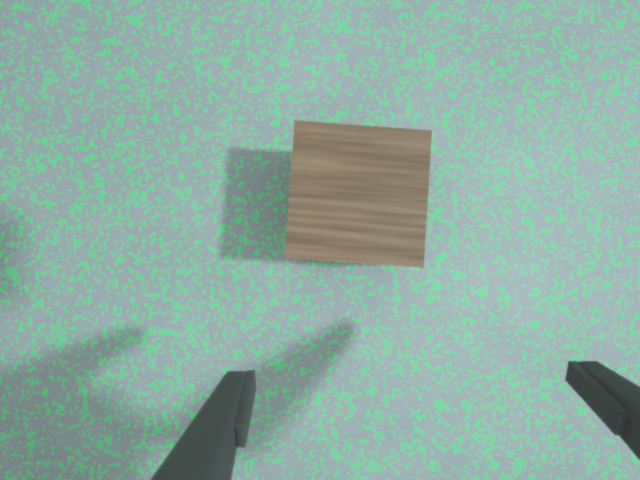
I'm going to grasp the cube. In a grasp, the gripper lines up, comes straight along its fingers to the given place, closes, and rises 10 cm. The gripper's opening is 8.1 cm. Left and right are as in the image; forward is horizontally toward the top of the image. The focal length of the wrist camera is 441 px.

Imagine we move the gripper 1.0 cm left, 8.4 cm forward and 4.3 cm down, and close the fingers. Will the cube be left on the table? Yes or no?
Yes

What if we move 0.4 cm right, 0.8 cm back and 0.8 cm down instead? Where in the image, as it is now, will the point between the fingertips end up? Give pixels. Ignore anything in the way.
(420, 394)

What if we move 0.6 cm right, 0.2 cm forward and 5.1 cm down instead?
(397, 333)
